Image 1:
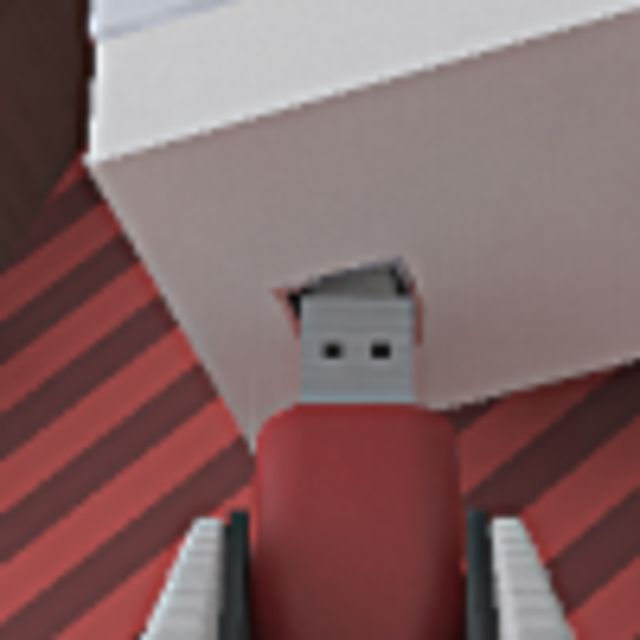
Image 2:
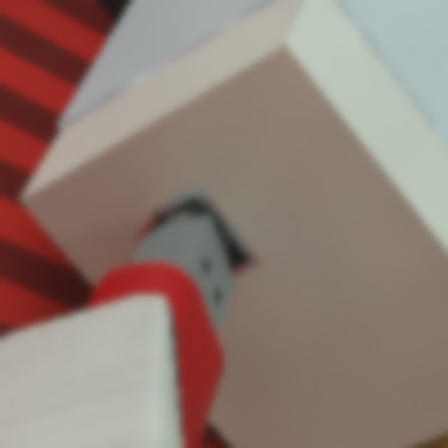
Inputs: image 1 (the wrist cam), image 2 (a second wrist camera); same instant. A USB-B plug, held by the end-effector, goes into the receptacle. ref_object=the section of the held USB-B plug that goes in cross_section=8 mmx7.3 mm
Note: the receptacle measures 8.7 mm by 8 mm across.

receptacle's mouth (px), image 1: [357, 313]
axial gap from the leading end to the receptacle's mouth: 1.9 mm
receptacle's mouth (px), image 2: [193, 244]
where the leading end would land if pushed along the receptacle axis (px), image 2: [192, 243]
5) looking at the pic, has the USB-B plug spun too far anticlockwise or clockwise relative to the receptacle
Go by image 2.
clockwise
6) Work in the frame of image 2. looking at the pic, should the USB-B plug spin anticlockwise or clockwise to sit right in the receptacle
anticlockwise
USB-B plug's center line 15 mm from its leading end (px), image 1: [357, 481]
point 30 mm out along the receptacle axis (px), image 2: [105, 440]
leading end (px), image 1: [356, 332]
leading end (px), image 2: [187, 254]
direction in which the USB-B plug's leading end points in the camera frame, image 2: [0.26, -0.52, 0.81]
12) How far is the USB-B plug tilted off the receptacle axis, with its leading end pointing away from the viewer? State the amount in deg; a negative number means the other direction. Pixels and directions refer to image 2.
3
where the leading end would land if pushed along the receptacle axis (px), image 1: [356, 313]
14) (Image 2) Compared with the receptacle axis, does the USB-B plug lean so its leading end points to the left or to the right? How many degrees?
2 degrees left
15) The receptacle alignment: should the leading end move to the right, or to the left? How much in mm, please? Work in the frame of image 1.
0.1 mm right
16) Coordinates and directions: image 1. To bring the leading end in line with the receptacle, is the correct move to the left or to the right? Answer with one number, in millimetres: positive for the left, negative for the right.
-0.1
